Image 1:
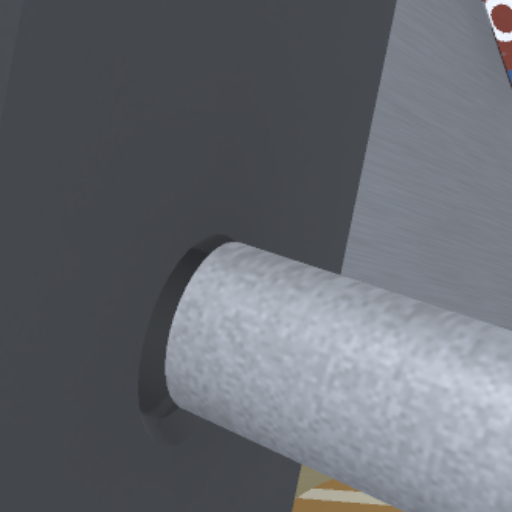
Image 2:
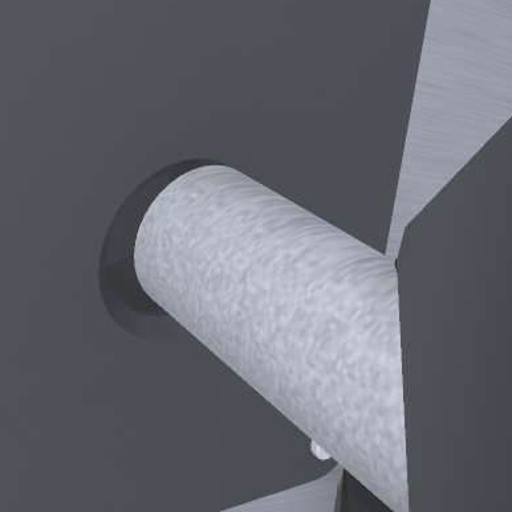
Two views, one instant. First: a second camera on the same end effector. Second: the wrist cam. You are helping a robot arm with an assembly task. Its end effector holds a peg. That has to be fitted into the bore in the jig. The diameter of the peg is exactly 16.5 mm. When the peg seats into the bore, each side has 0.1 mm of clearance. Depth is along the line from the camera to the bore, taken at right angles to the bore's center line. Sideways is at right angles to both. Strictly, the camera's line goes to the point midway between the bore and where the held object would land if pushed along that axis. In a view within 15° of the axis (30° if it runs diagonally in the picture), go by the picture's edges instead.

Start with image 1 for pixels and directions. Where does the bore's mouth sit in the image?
(196,340)
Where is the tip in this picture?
(213,325)
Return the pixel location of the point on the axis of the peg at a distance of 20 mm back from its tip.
(456,421)
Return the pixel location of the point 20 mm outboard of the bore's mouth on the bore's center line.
(441,429)
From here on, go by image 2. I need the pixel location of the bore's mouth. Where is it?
(183,248)
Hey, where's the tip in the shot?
(200,236)
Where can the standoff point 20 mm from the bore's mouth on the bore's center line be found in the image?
(298,325)
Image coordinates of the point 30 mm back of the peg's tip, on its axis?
(389,371)
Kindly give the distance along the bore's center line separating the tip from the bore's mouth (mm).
0 mm
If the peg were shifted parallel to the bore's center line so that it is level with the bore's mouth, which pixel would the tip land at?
(198,235)
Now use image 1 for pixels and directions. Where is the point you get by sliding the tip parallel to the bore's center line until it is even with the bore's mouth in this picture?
(208,324)
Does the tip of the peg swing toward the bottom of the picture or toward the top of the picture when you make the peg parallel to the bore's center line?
Down
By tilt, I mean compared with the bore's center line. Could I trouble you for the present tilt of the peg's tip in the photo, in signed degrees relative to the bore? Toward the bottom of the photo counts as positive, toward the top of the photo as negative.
-2°
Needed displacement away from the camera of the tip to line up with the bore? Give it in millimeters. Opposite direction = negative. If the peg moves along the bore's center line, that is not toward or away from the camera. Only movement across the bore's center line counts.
-1
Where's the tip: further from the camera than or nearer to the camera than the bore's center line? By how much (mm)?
Further, 1 mm
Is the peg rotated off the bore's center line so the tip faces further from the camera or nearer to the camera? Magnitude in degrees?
0°
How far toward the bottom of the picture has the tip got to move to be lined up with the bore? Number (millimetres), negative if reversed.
2
